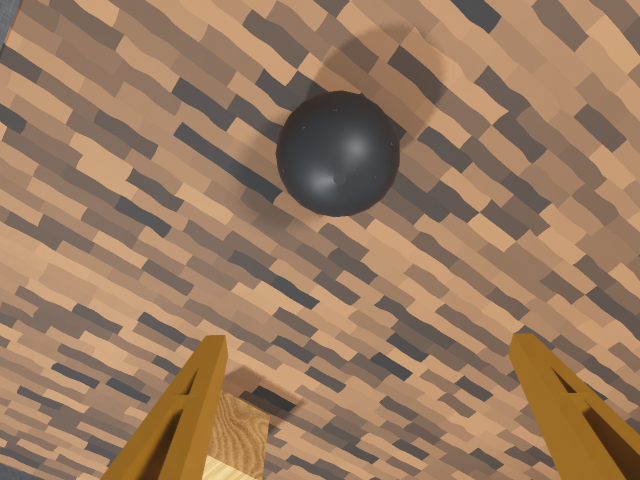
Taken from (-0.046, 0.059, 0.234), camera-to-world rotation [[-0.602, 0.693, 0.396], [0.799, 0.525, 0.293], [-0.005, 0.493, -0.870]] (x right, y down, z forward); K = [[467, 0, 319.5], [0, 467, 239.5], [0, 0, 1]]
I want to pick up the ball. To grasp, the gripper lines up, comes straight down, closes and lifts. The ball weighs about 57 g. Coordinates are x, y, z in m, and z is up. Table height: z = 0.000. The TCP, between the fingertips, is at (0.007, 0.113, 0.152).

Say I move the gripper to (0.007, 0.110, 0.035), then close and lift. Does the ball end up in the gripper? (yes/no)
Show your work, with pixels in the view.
Open fingertips: (266, 163) and (414, 161)
Their height above the table: 0.035 m
Way in: clear.
The fingers overlap it by 0.021 m from their tips.
Width at the pads: 0.054 m
Once gripped, the pads press on it about 10° from head-on.
Weight: about 57 g
Center of mass: (337, 155), 0.001 m horizontally from the middle of where it's gripped
The pads can hold that.
Answer: yes

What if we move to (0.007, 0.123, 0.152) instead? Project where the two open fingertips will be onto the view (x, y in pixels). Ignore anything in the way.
(264, 365) and (540, 364)

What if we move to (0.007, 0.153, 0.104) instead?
(351, 305) and (542, 304)

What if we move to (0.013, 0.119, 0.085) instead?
(263, 237) and (444, 236)

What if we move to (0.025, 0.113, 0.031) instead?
(252, 192) and (392, 191)
